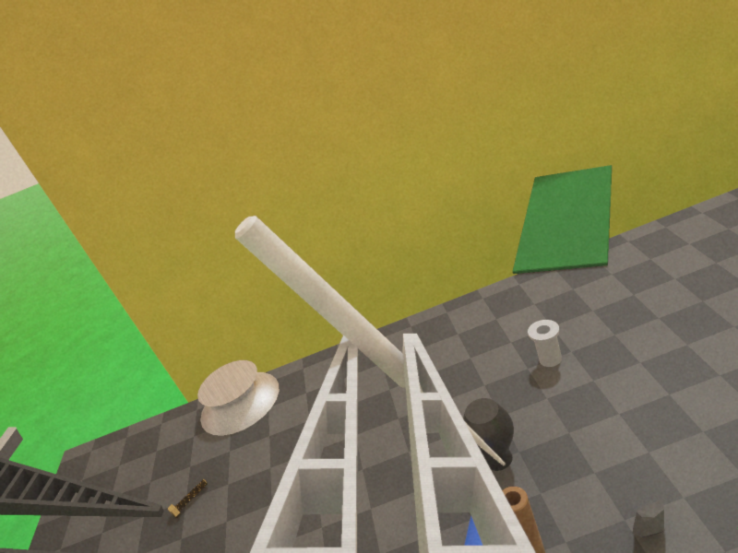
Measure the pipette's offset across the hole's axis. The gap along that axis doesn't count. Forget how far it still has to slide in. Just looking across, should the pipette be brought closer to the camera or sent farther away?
closer
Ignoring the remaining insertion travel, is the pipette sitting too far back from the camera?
Yes.
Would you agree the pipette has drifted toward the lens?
No
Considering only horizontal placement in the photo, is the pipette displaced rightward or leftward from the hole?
It's displaced rightward.
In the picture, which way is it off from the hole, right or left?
right
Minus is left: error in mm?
1.0 mm
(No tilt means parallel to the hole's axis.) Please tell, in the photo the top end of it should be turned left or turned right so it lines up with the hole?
right
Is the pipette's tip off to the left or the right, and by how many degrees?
The right, 21°
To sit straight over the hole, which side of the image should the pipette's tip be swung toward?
Left
